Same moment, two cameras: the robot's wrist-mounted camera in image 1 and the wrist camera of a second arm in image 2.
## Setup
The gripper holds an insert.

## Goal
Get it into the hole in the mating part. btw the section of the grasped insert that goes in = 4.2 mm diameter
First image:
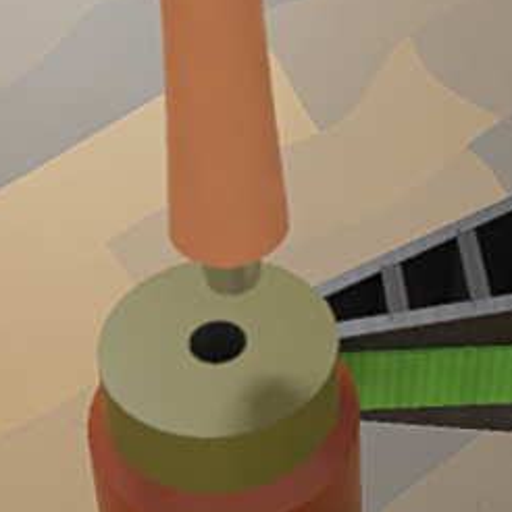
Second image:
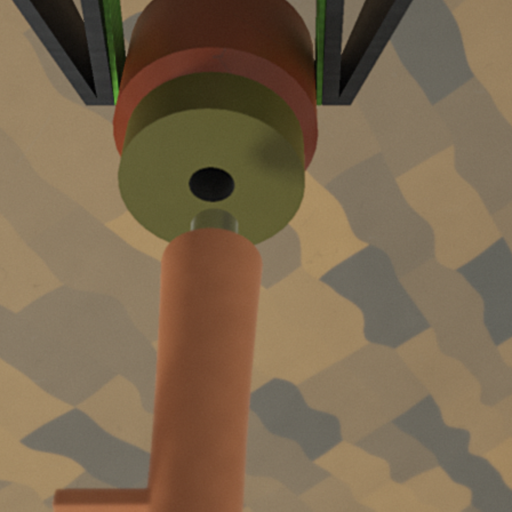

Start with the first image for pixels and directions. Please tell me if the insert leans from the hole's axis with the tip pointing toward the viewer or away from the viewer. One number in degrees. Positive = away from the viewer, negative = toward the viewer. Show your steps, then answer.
If it were straight, the insert would be seen about 46° from end-on
It's seen about 46° from end-on
Its rear end leans 46 - 46 = 0°
=> 0

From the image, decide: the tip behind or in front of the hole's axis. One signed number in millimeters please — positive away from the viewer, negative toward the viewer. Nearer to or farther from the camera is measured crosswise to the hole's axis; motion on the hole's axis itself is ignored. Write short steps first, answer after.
The first image: tip at [232, 275], hole at [217, 341]
The second image: tip at [214, 225], hole at [211, 184]
Let g be the gap along the axis, d the offset away from the first image's camera, and s the offset to the right in the first image
s ≈ 1.5 mm
In the first image it looks 4.5 mm out along the axis: 0.69 g + 0.72 d - 0.01 s = 4.5
In the second image it looks 0.6 mm across the axis (right is positive): -0.99 d - 0.11 s = 0.6
Solving: g = 7.3 mm, d = -0.8 mm
=> -0.8

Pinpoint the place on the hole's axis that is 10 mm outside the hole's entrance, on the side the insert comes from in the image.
[209, 242]

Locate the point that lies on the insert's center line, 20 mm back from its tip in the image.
[215, 53]

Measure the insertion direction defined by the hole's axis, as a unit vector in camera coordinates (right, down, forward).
[0.03, 0.84, 0.54]

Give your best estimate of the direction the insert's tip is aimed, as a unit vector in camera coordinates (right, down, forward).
[0.03, 0.84, 0.54]

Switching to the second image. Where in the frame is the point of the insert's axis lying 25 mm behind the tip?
[197, 474]

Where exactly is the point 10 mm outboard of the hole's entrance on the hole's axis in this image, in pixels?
[205, 258]

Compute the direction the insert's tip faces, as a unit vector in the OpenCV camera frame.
[0.00, -0.63, 0.77]

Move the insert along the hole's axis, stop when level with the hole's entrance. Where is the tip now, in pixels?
[218, 172]

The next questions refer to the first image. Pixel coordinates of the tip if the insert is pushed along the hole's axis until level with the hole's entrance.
[238, 347]
